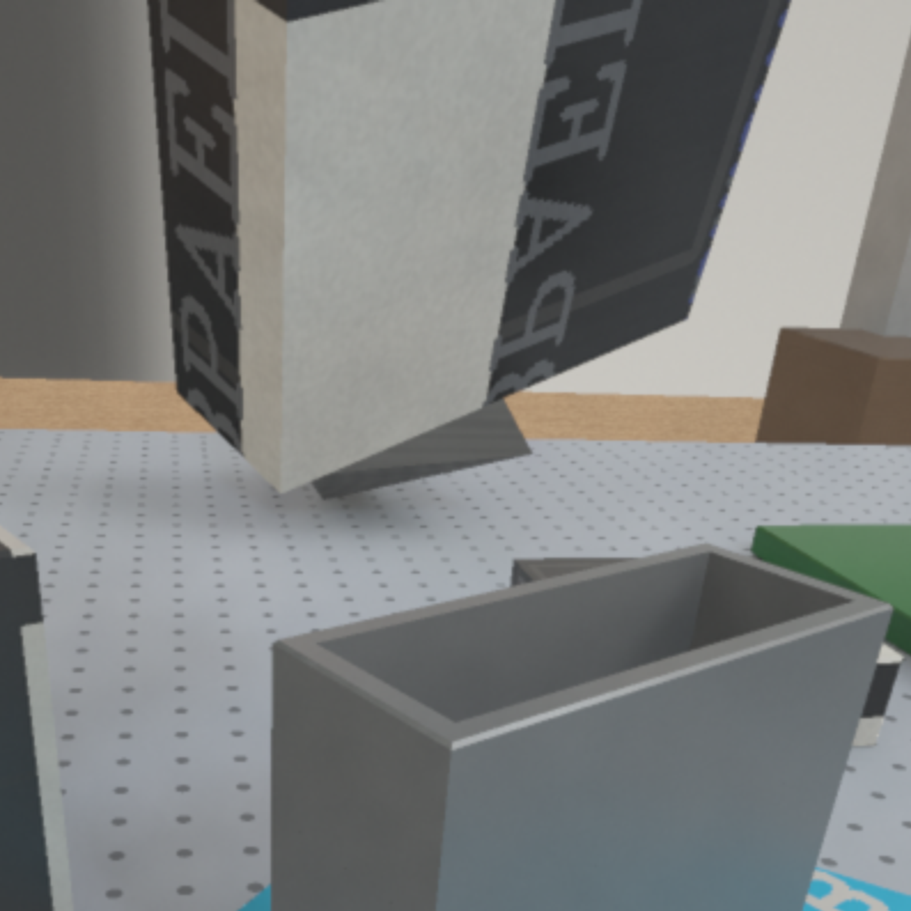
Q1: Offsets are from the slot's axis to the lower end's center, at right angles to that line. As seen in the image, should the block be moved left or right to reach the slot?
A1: Right
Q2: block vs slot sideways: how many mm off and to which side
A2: 19.5 mm, left
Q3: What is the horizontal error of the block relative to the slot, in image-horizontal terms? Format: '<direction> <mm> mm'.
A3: left 19.5 mm
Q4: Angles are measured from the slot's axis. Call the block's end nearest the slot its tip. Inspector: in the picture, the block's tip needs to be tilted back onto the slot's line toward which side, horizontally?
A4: Right
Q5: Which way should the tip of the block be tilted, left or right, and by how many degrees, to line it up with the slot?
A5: Right, 5 degrees
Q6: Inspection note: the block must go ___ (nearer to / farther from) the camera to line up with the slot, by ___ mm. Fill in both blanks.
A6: Nearer to, 19.7 mm
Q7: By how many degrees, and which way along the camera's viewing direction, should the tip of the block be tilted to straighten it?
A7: 24° toward the camera
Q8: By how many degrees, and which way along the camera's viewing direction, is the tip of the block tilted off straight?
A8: 24° away from the camera
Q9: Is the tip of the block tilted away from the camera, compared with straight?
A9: Yes
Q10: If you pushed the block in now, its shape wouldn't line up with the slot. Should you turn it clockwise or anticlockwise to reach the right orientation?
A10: Turn it clockwise.
